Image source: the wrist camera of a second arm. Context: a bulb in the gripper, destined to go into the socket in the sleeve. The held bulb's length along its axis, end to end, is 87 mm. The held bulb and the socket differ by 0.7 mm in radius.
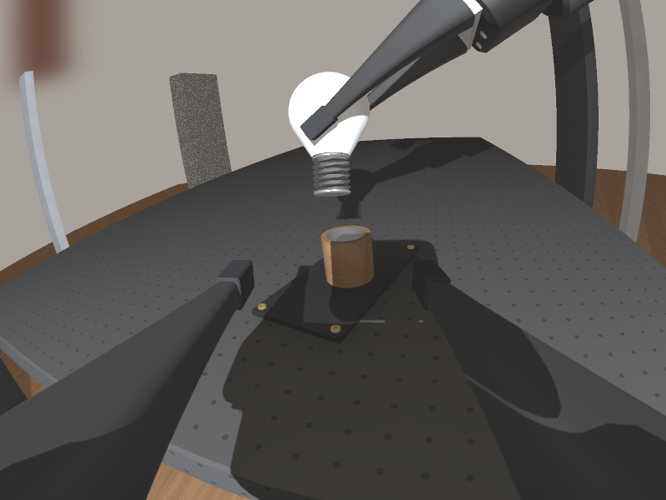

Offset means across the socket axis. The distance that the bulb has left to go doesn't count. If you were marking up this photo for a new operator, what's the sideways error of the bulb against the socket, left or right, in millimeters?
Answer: Left, 6.1 mm

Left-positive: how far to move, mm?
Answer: -6.1 mm

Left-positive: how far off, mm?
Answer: 6.1 mm

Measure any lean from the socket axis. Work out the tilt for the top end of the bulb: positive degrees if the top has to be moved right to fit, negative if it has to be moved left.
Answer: -4.1°

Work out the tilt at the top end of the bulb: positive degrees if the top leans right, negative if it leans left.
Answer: +4.1°

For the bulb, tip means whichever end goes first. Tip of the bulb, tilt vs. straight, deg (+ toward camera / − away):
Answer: 20.3°

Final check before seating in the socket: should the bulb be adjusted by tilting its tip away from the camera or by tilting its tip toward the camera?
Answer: It should be adjusted by tilting its tip 20.3° away from the camera.

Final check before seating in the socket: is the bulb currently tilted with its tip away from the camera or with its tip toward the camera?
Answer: It is tilted with its tip 20.3° toward the camera.
